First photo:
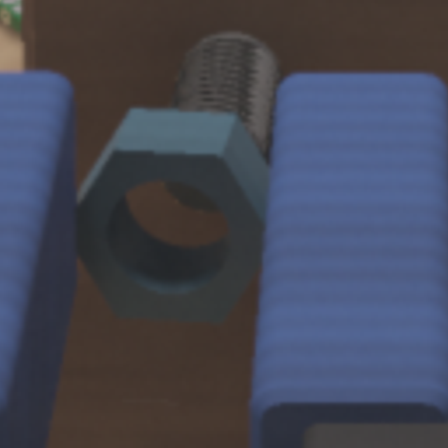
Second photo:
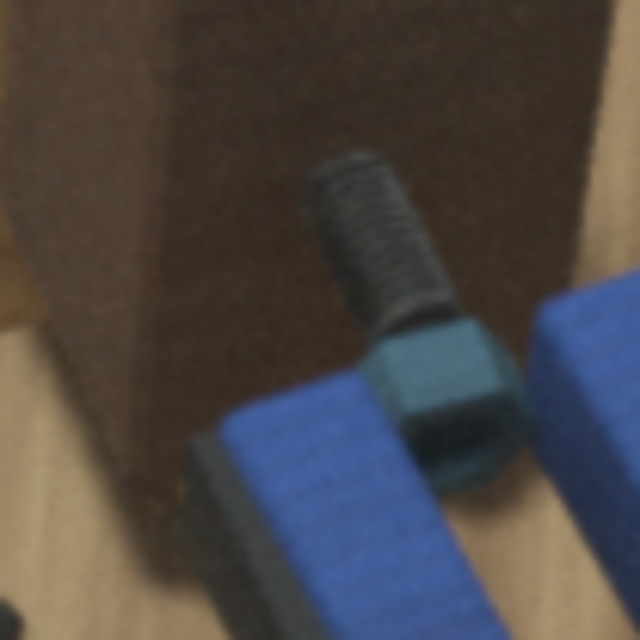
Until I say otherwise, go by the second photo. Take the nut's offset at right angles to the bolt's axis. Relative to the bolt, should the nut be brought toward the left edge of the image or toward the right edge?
It should be brought toward the right edge.
